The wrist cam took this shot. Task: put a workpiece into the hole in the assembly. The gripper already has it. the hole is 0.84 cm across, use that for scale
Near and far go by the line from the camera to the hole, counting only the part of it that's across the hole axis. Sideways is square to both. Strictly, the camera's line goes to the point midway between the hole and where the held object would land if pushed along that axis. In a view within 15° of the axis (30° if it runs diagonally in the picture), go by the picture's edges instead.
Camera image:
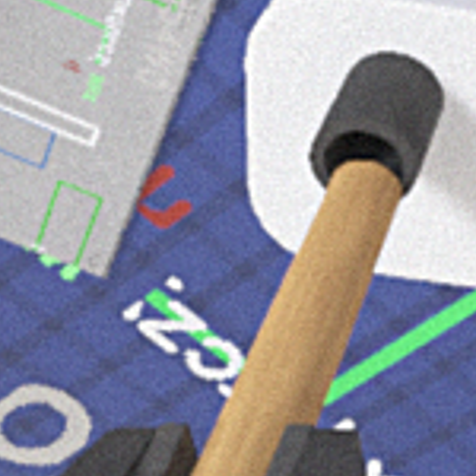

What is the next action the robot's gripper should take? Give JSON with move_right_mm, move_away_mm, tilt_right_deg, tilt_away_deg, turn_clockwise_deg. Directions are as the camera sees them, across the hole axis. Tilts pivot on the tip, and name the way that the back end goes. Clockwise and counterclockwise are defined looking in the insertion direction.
{"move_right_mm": -1.3, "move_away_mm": -2.3, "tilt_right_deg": 0, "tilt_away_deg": 0, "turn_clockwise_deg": 0}
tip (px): [366, 190]
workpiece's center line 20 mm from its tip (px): [312, 317]
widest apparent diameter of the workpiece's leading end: 73 px
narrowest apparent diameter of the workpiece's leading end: 56 px
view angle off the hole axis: 37.4°
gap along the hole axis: 0.11 cm
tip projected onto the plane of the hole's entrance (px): [368, 184]
